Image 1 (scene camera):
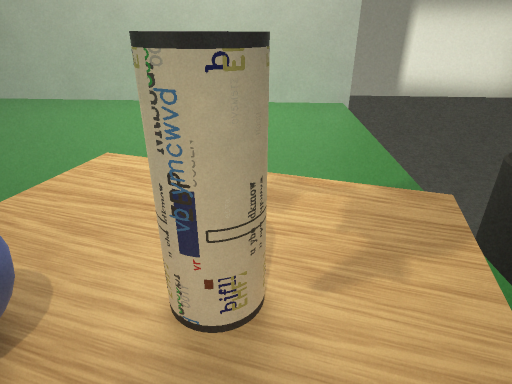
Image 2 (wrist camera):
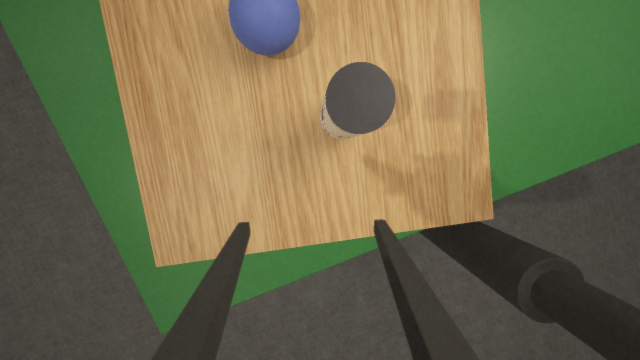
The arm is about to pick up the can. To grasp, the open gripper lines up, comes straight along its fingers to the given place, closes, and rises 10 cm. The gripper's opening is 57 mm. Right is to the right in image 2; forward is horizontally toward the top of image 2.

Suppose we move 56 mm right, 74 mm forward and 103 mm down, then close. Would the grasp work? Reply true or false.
false

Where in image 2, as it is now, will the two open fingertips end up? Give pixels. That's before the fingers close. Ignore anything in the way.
(346, 100) and (416, 100)

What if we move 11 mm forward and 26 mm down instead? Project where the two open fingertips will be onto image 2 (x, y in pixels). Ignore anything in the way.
(259, 194) and (363, 192)

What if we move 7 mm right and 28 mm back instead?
(266, 285) and (387, 282)

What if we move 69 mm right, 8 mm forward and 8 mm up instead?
(405, 213) and (533, 210)

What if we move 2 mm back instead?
(250, 230) and (373, 228)

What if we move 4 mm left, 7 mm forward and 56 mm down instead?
(262, 192) and (348, 190)

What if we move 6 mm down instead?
(252, 223) and (371, 221)

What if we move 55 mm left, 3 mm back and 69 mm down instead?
(192, 204) and (274, 203)

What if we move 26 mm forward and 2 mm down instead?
(249, 171) and (374, 169)
